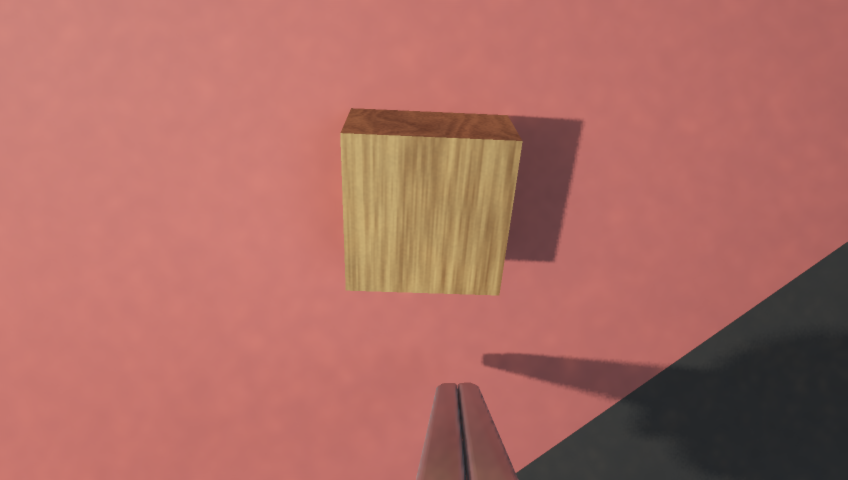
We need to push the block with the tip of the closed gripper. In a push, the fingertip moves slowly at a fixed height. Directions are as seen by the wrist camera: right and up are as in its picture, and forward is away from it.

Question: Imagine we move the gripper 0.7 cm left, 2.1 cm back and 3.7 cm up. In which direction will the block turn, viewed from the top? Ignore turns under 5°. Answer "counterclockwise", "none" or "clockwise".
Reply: none

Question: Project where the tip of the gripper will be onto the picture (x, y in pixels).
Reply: (435, 263)

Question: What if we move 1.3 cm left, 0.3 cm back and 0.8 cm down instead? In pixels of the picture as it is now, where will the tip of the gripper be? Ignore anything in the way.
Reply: (411, 420)

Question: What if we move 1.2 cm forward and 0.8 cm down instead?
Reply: (454, 402)

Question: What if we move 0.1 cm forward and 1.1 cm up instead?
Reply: (457, 349)
